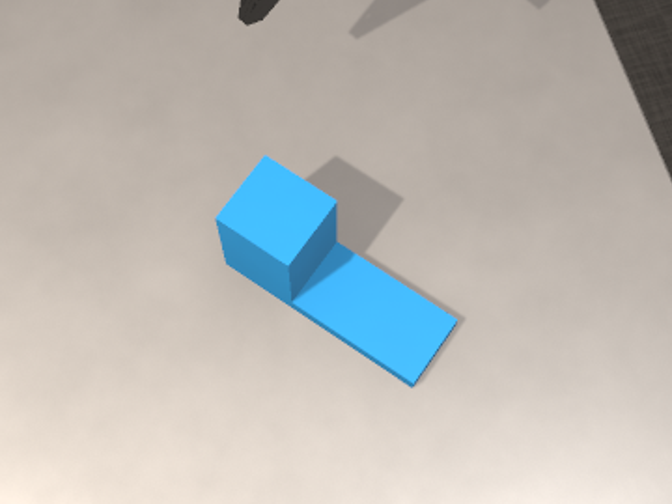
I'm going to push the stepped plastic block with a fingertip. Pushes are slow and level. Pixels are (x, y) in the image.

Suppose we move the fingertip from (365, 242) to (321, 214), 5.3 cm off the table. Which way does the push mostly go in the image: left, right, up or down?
left

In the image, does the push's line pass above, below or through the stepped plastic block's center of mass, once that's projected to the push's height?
Above it

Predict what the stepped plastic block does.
It slides, and turns counterclockwise by about 15° (seen from above).
